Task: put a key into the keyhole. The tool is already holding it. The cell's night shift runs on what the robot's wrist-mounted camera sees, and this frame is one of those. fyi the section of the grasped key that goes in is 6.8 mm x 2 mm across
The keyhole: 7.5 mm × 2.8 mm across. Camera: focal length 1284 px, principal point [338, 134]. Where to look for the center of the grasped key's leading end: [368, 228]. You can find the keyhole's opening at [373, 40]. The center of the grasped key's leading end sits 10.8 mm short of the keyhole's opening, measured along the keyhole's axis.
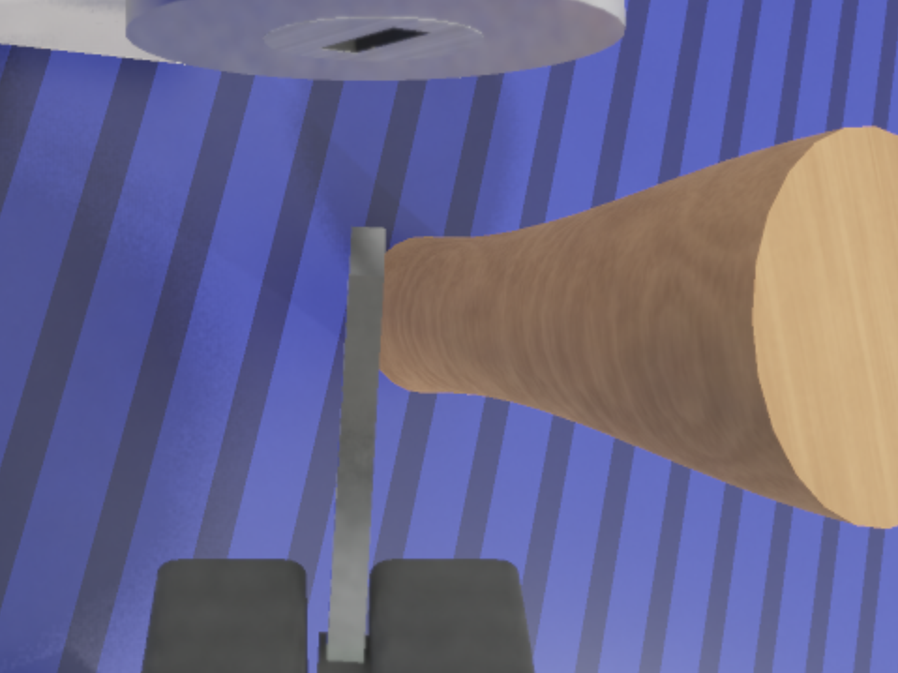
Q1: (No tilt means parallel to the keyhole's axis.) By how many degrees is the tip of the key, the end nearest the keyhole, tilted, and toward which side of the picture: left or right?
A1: 3° to the right
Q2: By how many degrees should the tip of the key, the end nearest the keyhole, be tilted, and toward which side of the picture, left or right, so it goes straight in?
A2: 3° to the left
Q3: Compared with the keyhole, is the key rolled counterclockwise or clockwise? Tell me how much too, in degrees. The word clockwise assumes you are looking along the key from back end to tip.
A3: Counterclockwise, 34°
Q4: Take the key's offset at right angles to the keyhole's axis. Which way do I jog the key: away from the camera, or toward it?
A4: toward
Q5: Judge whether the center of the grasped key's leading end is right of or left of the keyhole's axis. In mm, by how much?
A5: Left, 0.4 mm
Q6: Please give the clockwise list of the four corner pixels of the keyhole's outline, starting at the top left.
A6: [318, 47], [393, 26], [432, 32], [355, 52]
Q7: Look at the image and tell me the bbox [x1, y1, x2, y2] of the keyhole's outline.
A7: [318, 26, 432, 52]
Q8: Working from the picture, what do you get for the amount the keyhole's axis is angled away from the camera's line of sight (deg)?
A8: 79°
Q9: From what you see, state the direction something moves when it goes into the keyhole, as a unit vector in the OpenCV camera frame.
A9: [0.00, -0.99, 0.12]
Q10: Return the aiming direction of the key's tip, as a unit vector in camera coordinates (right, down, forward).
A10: [0.06, -0.98, 0.16]
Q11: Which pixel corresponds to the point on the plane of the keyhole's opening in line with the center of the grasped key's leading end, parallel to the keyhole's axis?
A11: [367, 52]
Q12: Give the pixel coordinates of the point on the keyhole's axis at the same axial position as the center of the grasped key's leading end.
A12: [374, 225]
